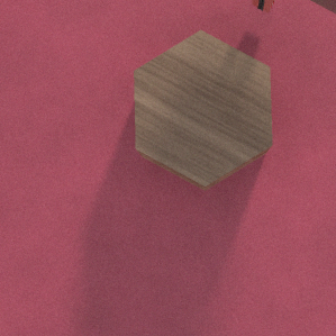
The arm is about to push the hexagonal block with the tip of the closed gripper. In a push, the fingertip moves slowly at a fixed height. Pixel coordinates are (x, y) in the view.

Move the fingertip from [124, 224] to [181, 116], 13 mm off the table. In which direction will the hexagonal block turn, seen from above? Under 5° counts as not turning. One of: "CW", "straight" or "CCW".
CW
